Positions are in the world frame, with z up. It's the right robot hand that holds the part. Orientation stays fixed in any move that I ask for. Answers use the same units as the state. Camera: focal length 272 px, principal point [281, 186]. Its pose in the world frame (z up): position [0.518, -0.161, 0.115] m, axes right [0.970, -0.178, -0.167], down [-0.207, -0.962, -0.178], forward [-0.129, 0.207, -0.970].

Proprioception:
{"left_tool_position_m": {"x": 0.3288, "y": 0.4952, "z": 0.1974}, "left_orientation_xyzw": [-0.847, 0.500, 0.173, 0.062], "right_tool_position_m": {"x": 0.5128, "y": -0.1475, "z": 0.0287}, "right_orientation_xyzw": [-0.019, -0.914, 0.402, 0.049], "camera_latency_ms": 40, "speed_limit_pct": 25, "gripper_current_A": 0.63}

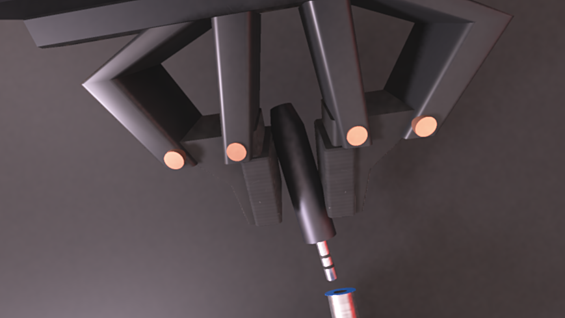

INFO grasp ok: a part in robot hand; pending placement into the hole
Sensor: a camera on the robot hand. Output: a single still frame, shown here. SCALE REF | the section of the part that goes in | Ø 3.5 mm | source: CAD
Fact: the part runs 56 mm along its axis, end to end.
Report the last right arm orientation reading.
[-0.019, -0.914, 0.402, 0.049]
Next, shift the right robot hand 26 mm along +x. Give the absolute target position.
{"x": 0.5388, "y": -0.1475, "z": 0.0287}
